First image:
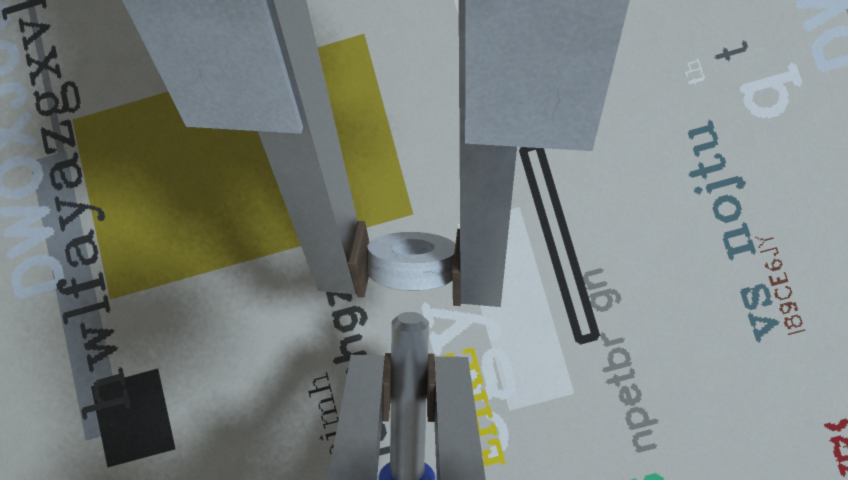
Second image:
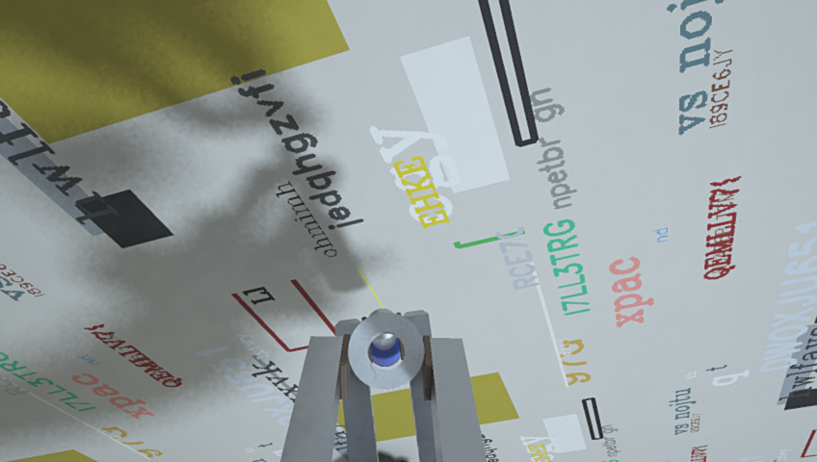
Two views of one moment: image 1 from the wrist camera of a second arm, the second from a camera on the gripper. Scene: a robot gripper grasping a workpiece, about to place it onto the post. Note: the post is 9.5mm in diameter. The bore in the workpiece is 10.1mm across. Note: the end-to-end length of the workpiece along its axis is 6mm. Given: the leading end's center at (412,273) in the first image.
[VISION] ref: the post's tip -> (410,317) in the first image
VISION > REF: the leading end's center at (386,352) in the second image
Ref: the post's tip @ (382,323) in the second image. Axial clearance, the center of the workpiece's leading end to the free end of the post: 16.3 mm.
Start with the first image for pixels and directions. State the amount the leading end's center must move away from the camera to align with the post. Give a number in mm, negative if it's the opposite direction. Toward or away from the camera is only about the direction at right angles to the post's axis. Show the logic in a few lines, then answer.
Leading end at (412,273), post at (410,317)
Gap along the axis ≈ 16.3 mm
Pushed straight on, it lands at (410,336)
Its miss has a component of 19.1 px toward the camera
Scale that way ≈ 1.92 px/mm
Offset = 19.1 / 1.92 = 9.9 mm
Answer: +9.9

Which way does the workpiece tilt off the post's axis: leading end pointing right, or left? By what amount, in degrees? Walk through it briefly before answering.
Leading end at (412,273)
10 mm back along its center line: (412,231)
If it were straight, that would be at (413,231)
The difference has a component of 0.2 px left
At about 4.49 px/mm, that's 0.2 / 4.49 = 0.0 mm
Its back end leans asin(0.0 / 10) = 0° that way
Answer: 0°
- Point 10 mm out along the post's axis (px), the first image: (411,281)
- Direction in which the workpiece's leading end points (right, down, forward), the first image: [-0.02, 0.94, 0.34]
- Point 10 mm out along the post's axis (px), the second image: (381,319)
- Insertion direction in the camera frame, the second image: [-0.03, 0.26, 0.97]
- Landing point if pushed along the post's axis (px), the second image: (386,356)
